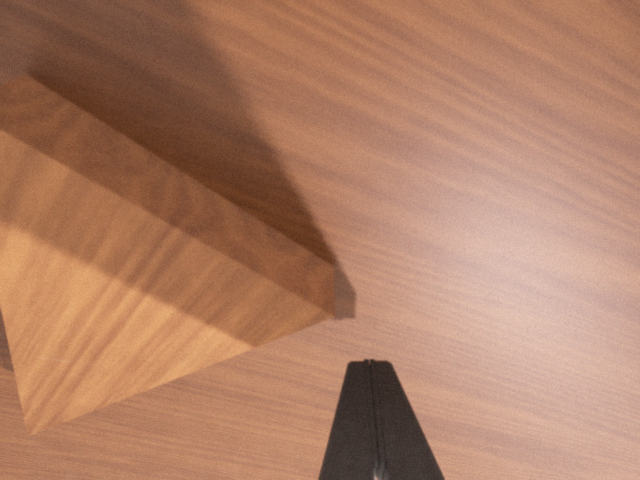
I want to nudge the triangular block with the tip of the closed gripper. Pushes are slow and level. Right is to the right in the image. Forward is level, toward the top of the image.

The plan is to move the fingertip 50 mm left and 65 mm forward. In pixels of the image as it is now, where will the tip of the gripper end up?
(122, 164)

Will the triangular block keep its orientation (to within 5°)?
No.
